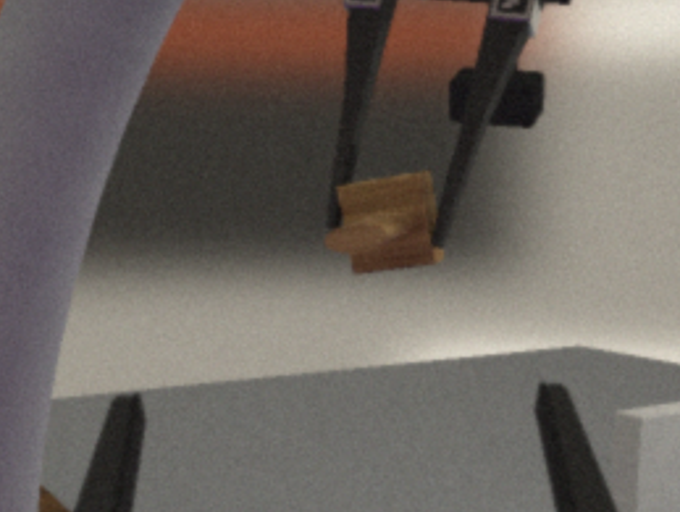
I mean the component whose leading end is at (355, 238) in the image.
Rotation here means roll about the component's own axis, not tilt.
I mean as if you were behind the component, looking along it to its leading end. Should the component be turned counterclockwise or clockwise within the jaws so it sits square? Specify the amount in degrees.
counterclockwise, 16°
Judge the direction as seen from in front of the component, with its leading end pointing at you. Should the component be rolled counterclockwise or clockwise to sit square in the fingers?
clockwise
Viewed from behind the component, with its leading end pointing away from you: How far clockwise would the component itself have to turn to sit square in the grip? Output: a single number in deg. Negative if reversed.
-16
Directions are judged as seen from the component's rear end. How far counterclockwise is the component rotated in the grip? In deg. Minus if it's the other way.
-16
